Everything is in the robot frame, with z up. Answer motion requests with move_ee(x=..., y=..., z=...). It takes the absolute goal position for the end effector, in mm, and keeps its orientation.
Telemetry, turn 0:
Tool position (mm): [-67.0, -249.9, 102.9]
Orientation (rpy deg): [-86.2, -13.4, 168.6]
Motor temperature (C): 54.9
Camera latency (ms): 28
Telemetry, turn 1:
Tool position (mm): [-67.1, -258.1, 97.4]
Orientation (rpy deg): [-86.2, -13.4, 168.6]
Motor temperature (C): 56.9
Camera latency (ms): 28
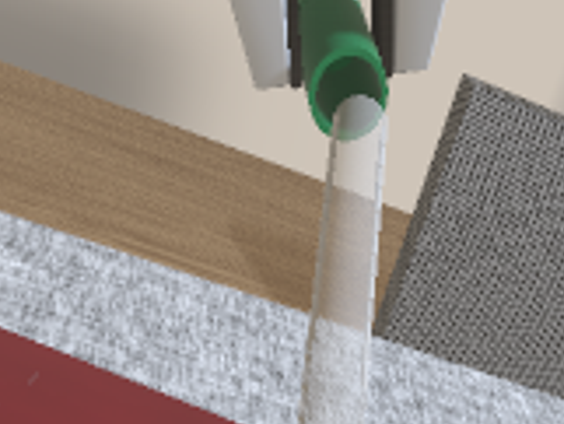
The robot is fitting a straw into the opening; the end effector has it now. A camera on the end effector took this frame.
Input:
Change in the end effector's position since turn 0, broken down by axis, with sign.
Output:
[-0.1, -8.2, -5.5]
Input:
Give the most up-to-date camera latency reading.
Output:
28 ms
